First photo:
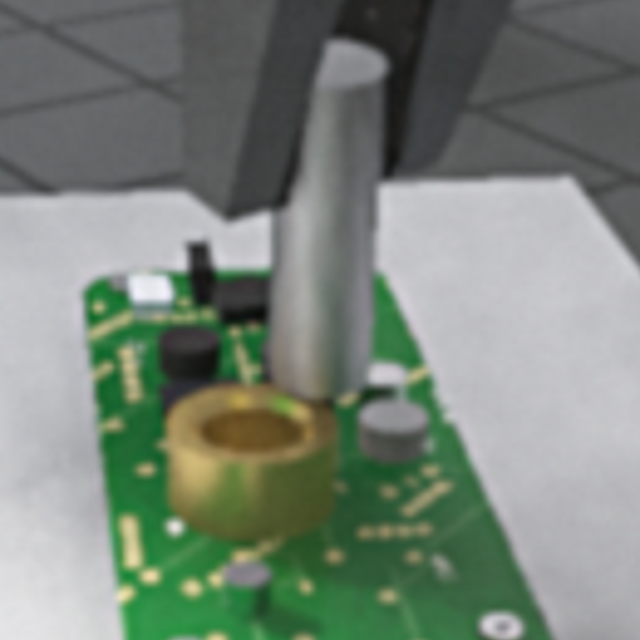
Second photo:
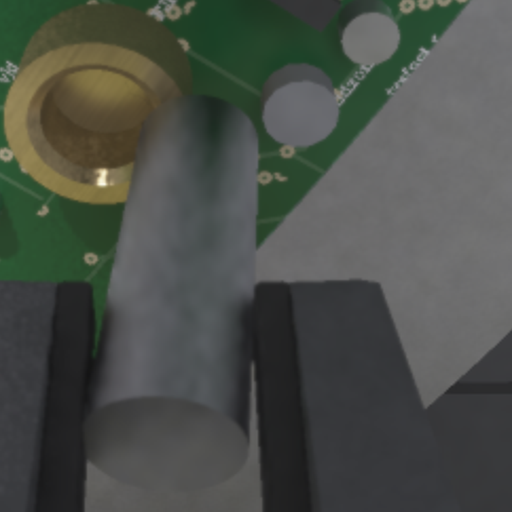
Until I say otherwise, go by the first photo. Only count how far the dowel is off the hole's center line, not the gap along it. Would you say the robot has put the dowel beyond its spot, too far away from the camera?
Yes
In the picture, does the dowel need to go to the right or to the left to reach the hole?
It needs to go to the left.
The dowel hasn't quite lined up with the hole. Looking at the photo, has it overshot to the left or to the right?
It has overshot to the right.
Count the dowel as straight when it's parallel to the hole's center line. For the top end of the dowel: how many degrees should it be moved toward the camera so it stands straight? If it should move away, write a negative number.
-5.5°
